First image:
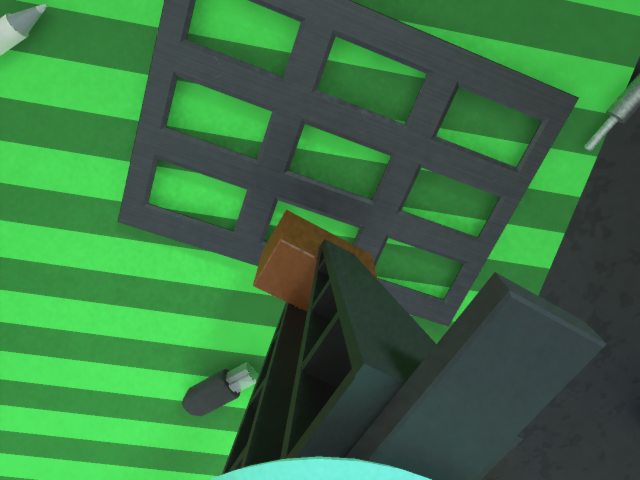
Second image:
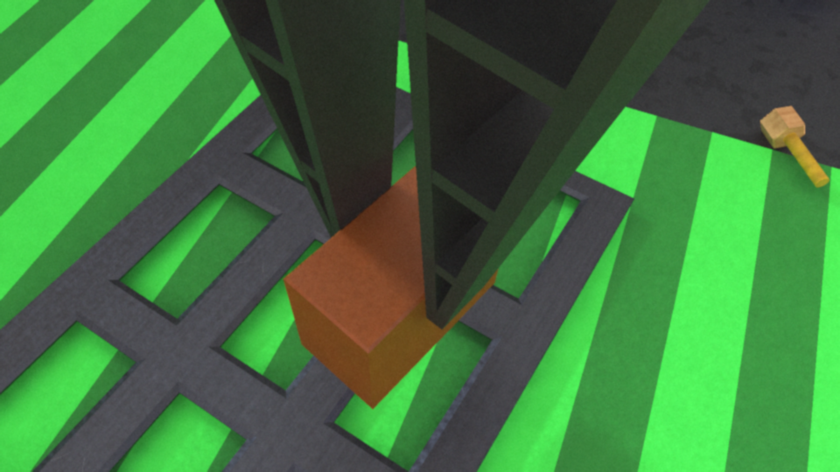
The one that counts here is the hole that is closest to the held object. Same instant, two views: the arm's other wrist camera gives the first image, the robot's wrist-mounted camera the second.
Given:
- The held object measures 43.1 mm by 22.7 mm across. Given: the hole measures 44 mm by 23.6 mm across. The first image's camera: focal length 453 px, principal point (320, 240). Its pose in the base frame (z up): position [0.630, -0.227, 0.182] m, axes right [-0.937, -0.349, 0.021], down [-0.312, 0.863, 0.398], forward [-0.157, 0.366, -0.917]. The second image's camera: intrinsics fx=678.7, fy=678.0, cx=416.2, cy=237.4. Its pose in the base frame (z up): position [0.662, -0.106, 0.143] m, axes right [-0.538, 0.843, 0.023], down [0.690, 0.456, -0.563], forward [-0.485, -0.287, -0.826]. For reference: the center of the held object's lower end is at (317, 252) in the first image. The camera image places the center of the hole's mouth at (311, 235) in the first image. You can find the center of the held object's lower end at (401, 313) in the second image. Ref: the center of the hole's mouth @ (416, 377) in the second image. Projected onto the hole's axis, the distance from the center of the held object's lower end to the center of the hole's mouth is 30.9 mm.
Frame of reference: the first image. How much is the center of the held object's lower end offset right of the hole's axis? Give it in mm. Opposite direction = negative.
2
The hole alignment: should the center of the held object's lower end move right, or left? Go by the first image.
Left
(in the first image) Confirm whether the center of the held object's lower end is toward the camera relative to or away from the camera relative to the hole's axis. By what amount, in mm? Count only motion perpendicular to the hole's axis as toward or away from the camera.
Toward, 5 mm
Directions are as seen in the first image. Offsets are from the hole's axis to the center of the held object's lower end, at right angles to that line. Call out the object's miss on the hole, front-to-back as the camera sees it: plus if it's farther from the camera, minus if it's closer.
-5 mm
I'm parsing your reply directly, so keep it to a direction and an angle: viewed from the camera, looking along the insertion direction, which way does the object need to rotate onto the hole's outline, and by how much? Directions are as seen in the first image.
counterclockwise 9°
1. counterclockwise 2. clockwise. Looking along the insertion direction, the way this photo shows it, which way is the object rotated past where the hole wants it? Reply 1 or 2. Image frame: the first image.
2
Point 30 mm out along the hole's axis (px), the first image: (311, 261)
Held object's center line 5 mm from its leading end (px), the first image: (317, 257)
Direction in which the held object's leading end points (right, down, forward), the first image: [0.00, -0.41, 0.91]
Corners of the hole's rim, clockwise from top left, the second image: (422, 298), (492, 338), (408, 470), (333, 420)
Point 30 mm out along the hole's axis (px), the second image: (419, 328)
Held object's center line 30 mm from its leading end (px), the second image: (402, 247)
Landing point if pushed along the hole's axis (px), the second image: (400, 366)
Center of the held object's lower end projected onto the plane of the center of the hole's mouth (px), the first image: (316, 226)
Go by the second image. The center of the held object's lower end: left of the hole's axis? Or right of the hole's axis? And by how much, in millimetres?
Left, 4 mm
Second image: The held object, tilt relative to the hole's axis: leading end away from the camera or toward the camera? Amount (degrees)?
Away, 1°
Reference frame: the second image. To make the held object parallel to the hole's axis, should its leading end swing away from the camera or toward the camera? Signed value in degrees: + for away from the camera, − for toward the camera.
-1
